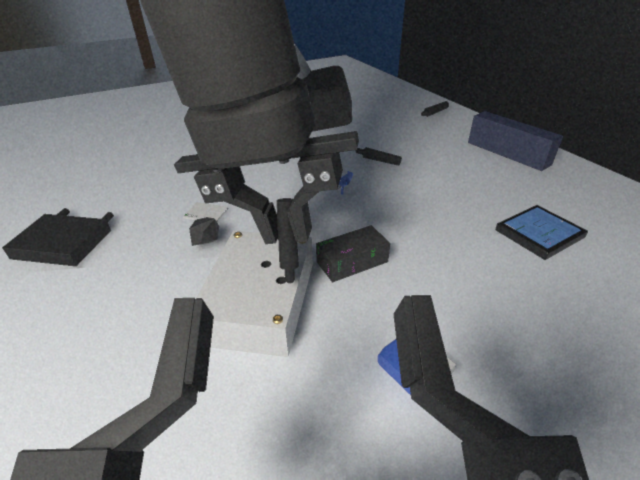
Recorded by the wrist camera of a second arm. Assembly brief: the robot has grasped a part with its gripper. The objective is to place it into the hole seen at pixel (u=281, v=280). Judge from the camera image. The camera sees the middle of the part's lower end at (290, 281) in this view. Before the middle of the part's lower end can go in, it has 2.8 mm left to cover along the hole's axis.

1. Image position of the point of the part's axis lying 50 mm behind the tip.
(285, 202)
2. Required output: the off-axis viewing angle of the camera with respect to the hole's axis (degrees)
47°
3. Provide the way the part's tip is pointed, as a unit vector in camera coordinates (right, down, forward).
[0.03, 0.94, 0.33]
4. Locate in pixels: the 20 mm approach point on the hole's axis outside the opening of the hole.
(278, 255)
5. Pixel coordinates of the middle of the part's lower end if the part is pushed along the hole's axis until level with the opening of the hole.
(290, 285)
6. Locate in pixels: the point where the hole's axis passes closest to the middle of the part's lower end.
(280, 277)
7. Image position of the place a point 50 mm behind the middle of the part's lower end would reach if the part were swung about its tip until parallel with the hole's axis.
(284, 214)
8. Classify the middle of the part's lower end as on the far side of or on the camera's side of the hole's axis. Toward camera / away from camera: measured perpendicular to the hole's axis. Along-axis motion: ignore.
camera's side
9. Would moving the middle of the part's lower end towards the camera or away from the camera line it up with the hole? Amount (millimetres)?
away, 5 mm
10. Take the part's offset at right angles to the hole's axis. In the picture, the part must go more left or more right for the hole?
More left
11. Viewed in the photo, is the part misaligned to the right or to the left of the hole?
Right
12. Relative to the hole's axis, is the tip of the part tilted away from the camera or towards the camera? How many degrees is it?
towards, 19°
